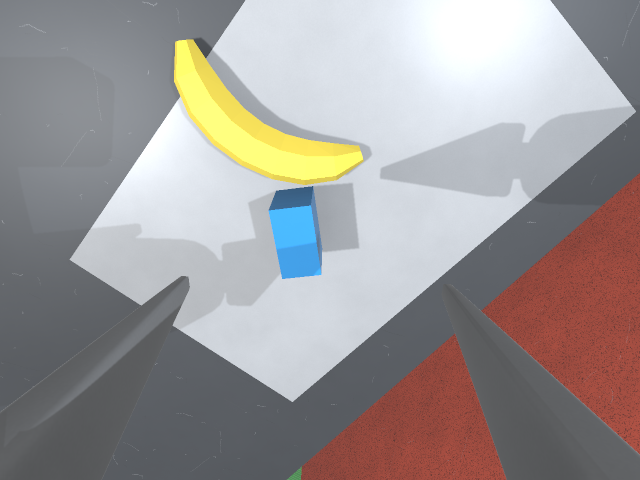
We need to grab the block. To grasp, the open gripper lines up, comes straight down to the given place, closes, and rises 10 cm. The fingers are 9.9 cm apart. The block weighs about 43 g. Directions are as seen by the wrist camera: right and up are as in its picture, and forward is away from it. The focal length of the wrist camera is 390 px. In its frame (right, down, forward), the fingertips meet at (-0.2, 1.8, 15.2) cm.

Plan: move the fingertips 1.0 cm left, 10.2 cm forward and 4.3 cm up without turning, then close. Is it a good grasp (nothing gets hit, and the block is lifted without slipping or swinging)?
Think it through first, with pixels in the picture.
Open fingertips: (226, 198) and (377, 203)
Their height above the table: 1.6 cm
Way in: clear.
The fingers overlap it by 2.2 cm from their tips.
Width at the pads: 2.5 cm
Once gripped, the pads press on it head-on.
Weight: about 43 g
Center of mass: (298, 231), 2.2 cm horizontally from the middle of where it's gripped
The pads can hold that.
Answer: Yes.
